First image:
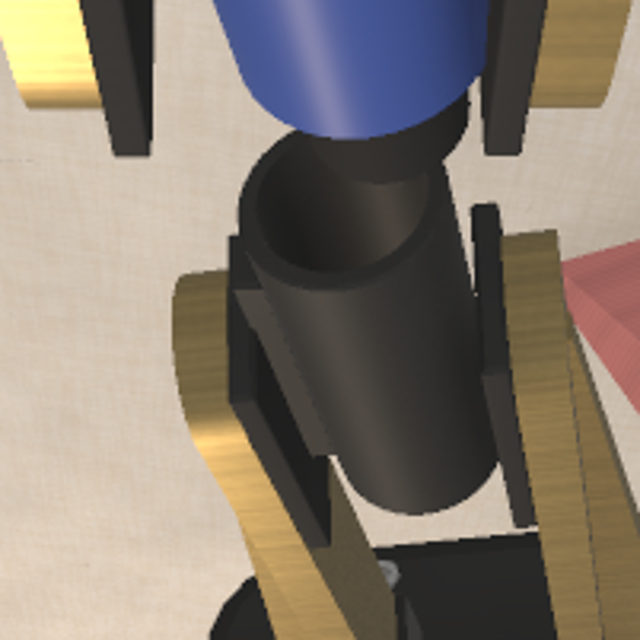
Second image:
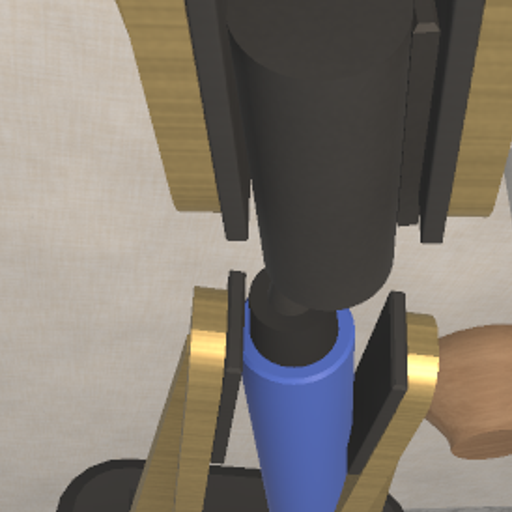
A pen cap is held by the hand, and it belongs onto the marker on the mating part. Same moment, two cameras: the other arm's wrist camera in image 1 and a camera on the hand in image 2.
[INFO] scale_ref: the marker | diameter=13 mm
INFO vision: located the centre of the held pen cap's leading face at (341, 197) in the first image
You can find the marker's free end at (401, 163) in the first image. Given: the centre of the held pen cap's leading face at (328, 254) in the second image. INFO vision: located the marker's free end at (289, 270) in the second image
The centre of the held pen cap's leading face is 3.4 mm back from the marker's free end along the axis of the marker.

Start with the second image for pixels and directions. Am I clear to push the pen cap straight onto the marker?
No. Tilt the pen cap's rear end 2° away from the camera, pivoting on its leading end. Move the pen cap 5 mm left. Then guide it straight on.
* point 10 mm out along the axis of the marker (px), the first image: (421, 241)
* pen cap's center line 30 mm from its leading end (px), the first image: (407, 398)
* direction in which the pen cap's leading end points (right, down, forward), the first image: [-0.16, -0.36, -0.92]
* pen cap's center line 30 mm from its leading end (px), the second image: (321, 73)
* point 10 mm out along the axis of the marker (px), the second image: (285, 221)
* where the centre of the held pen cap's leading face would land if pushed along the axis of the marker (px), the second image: (329, 270)
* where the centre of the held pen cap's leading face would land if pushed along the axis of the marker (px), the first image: (332, 170)
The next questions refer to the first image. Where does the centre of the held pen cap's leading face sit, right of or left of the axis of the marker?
left
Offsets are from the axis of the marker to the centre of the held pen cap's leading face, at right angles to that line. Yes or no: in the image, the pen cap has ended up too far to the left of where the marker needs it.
Yes
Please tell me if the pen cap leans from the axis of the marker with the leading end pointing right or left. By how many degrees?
0°
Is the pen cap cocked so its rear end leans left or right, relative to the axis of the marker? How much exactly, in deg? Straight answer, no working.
0°
